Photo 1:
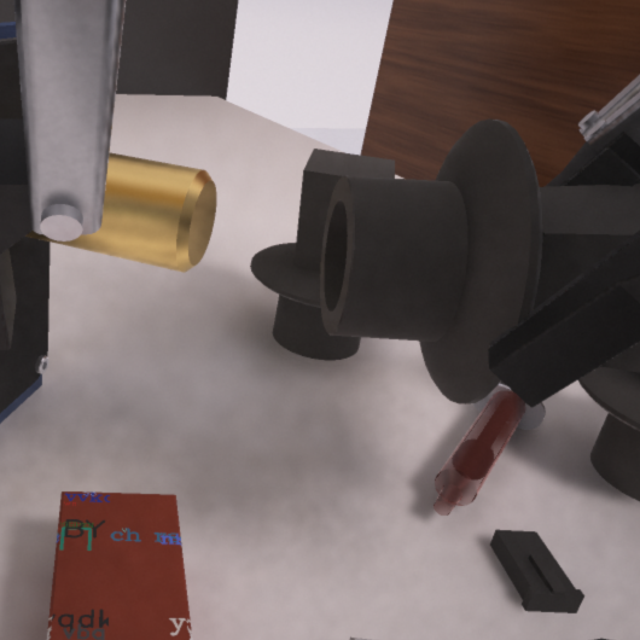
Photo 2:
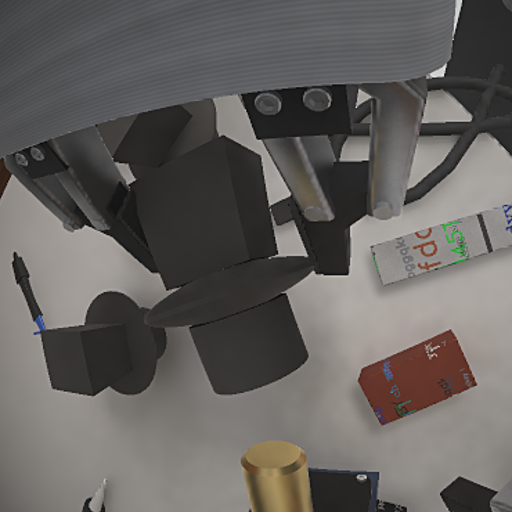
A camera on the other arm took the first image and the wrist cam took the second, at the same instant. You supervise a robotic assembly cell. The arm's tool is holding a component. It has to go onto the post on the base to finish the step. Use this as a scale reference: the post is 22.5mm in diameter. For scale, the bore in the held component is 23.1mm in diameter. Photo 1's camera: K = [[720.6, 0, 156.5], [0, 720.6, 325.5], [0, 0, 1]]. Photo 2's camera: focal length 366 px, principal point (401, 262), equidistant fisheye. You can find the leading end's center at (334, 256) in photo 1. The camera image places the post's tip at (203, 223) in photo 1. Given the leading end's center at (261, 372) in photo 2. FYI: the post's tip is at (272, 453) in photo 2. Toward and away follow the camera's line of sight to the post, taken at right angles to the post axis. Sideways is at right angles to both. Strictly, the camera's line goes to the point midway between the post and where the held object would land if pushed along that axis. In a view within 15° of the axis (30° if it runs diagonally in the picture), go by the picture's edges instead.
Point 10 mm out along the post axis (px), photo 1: (247, 232)
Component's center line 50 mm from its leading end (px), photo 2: (209, 219)
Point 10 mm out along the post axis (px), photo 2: (269, 427)
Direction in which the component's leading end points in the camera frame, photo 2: [0.30, 0.95, 0.08]
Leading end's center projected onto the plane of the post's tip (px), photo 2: (270, 450)
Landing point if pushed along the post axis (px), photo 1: (204, 229)
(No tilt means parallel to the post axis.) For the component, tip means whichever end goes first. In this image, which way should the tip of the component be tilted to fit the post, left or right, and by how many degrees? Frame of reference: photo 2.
Left, 17 degrees
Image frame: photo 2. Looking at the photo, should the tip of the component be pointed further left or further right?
It should be pointed further left.
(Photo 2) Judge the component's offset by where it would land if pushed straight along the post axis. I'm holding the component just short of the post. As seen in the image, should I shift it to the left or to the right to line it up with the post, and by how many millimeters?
To the right, 1 mm
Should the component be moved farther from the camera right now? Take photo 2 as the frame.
No
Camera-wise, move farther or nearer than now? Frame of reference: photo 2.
Nearer
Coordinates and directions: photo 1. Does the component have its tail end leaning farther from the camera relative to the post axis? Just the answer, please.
Yes
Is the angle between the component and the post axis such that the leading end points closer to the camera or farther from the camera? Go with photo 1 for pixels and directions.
Closer
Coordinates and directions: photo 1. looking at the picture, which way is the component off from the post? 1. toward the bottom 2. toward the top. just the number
1
